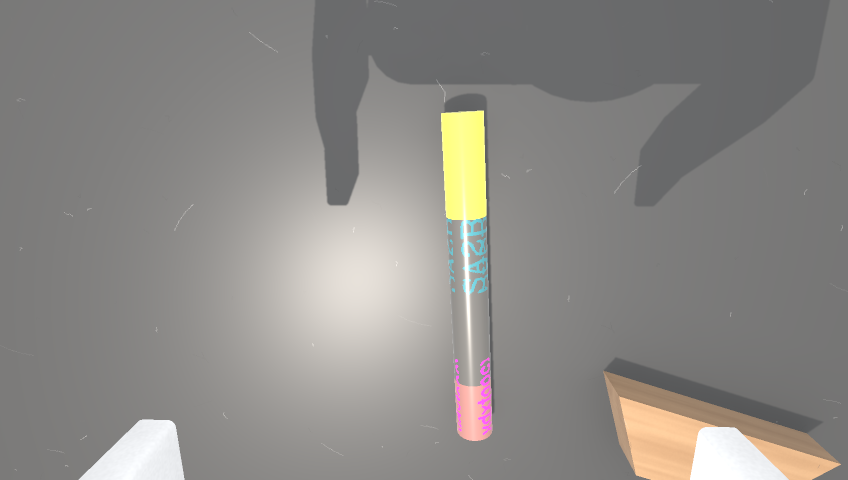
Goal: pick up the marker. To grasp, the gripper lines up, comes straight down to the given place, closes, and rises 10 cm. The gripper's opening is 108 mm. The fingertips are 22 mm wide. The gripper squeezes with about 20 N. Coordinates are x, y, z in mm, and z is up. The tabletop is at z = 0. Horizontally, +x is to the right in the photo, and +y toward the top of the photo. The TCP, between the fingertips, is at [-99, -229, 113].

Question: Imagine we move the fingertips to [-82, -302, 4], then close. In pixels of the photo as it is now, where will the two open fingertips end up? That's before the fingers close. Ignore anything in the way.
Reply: [355, 429] and [587, 432]

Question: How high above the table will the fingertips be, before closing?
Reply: 4 mm

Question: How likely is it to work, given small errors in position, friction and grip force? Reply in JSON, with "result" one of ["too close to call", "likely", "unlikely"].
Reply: {"result": "likely"}

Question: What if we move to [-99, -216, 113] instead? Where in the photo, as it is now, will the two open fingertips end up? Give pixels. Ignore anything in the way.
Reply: [174, 415] and [700, 422]

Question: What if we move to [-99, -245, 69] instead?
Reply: [260, 408] and [610, 412]

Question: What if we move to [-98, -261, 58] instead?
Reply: [278, 429] and [598, 434]

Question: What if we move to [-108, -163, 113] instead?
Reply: [82, 156] and [695, 157]
